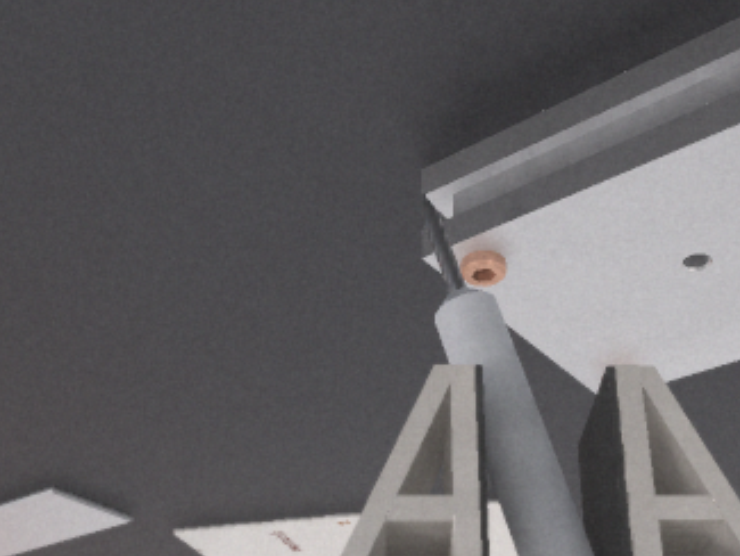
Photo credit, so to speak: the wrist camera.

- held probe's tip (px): [422, 194]
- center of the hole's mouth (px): [696, 262]
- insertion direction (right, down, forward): [-0.01, -0.92, 0.39]
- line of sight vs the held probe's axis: 55°
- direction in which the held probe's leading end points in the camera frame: [-0.30, -0.89, 0.35]
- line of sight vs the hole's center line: 57°
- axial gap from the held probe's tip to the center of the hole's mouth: 3.1 mm
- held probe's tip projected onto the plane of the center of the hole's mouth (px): [422, 170]
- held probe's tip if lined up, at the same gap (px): [699, 283]
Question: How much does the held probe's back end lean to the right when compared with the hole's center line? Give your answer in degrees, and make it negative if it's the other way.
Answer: +16
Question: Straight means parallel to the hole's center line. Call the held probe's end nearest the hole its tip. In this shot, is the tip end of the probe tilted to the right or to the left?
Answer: It's tilted to the left.
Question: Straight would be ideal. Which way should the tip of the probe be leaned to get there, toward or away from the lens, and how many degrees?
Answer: Away from the lens, 4°
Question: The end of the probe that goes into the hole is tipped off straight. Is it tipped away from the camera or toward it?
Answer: toward
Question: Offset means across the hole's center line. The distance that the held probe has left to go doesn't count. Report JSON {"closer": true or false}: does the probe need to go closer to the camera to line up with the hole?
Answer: {"closer": false}
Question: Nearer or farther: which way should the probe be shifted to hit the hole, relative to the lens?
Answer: Farther
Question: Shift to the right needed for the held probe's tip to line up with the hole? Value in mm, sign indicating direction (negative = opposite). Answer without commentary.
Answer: +30.9
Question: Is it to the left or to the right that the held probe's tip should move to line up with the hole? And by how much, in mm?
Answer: right, 30.9 mm
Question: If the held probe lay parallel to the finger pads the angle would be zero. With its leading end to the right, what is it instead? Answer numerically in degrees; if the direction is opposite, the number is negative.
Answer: -17
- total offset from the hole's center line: 38.9 mm
